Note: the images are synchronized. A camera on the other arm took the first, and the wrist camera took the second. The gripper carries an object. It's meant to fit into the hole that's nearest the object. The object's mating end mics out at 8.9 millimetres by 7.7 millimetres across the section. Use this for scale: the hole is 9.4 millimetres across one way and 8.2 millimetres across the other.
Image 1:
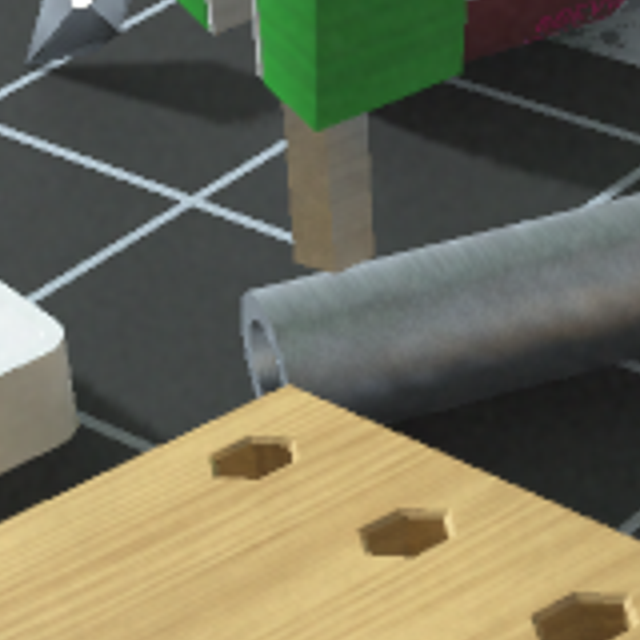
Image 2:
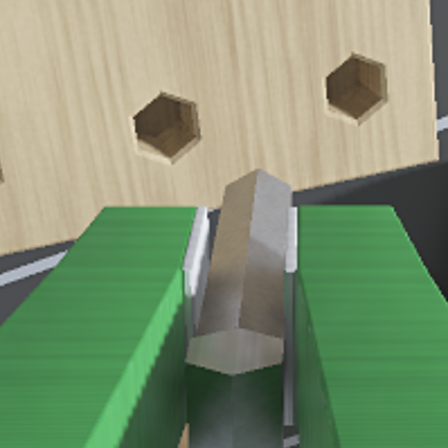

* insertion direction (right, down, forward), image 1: [0.18, 0.87, 0.47]
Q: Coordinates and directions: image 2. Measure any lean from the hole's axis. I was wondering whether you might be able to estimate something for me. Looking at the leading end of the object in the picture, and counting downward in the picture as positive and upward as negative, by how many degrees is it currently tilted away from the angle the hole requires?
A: +2°
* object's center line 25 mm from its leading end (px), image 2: [249, 284]
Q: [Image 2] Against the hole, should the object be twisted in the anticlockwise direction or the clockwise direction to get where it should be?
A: anticlockwise
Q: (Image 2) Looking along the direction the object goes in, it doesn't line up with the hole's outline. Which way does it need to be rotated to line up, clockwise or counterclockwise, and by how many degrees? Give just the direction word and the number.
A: counterclockwise 7
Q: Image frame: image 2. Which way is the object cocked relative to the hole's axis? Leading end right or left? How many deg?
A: 18° right
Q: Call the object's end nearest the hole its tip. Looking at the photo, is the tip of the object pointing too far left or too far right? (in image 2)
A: It's pointing too far right.
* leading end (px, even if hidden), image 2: [258, 202]
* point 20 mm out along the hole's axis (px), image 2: [198, 176]
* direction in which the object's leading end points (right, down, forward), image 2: [0.04, -0.40, 0.92]
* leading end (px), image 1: [333, 249]
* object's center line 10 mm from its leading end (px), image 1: [328, 167]
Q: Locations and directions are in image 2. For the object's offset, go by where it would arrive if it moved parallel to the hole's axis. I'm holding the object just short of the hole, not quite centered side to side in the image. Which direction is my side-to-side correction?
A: Leftward.
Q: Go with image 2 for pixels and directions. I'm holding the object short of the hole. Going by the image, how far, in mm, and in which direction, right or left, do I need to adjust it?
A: 5.1 mm, left
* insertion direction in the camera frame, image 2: [-0.26, -0.41, 0.87]
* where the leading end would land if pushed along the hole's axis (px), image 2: [201, 128]
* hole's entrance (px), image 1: [406, 532]
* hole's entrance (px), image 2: [165, 128]
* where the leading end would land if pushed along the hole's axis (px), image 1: [385, 513]
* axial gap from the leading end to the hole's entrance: 29.8 mm
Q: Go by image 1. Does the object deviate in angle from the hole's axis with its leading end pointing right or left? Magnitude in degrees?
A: 6° left
